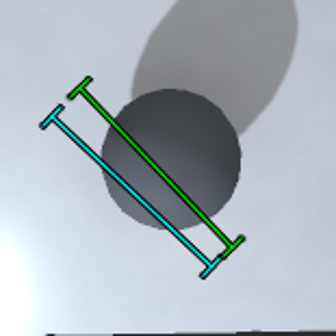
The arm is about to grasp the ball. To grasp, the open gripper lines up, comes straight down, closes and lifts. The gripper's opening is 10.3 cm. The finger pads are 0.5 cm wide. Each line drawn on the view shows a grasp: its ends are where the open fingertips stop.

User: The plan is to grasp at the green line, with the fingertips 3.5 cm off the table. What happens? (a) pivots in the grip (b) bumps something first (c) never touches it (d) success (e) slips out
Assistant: d
